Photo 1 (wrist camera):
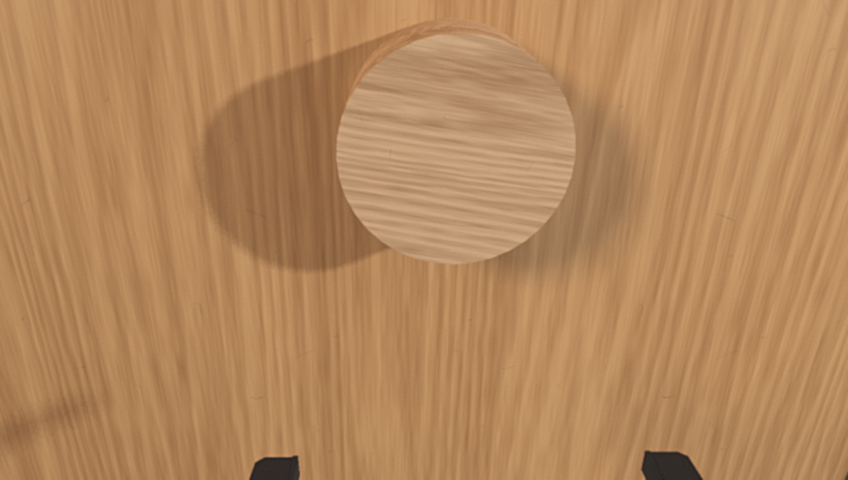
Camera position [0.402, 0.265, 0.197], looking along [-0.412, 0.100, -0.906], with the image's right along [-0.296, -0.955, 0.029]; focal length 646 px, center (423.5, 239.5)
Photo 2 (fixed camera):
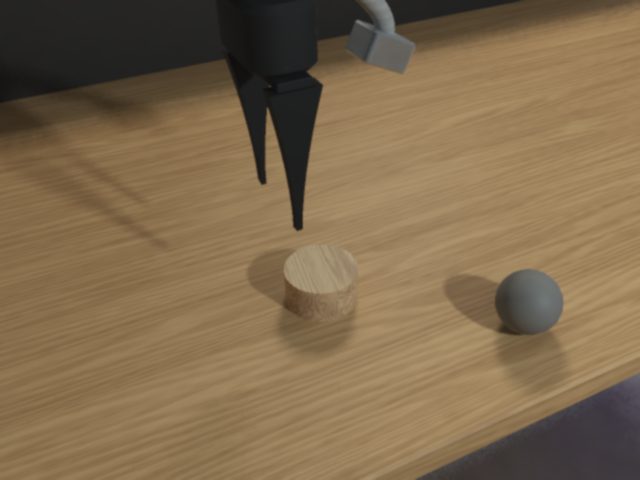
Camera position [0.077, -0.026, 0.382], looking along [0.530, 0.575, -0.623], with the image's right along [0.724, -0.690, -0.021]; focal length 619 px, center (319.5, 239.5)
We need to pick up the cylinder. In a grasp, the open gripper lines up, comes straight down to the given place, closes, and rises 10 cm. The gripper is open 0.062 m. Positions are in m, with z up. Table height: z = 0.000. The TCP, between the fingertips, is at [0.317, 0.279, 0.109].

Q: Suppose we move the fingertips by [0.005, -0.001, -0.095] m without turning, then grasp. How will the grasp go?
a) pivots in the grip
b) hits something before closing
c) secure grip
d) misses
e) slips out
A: e
